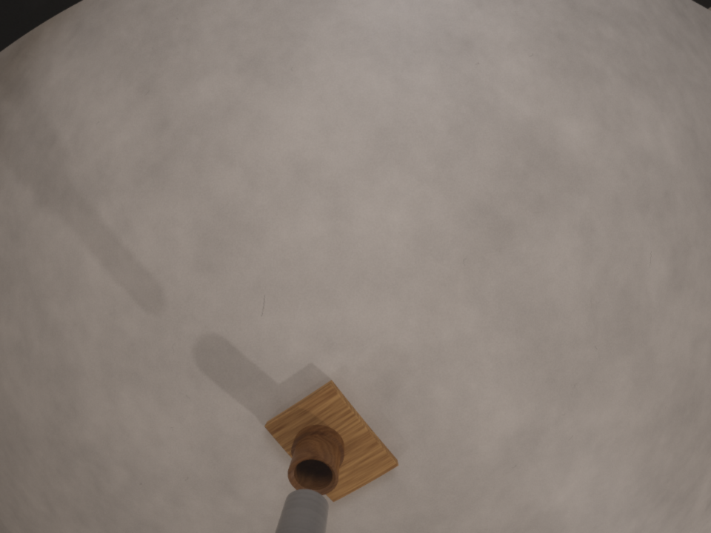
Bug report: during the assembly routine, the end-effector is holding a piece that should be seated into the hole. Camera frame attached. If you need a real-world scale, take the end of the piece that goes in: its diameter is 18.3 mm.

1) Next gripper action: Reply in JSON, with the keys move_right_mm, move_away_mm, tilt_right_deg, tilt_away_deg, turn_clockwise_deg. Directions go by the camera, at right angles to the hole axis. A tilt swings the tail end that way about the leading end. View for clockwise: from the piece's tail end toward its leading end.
{"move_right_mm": 0.1, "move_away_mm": -0.1, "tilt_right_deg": 1, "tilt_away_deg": 0, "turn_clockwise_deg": 0}
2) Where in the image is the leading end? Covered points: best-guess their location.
[307, 503]
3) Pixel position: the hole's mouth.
[312, 476]
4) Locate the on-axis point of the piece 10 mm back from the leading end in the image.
[304, 517]
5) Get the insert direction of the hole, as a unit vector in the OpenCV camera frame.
[0.00, 0.00, 1.00]
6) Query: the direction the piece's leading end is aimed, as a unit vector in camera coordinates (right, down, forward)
[0.01, 0.00, 1.00]
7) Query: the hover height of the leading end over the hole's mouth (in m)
0.0212
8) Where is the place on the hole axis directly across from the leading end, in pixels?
[307, 502]
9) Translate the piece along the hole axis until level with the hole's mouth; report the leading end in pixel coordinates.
[312, 476]
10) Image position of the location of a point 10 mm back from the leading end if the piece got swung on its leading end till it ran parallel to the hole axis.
[304, 517]
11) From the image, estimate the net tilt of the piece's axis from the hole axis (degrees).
0.7
